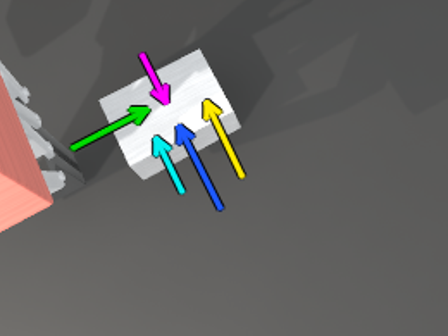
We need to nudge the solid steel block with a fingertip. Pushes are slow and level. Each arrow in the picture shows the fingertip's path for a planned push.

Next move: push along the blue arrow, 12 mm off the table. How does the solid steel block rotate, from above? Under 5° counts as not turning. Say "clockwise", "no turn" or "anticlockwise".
no turn
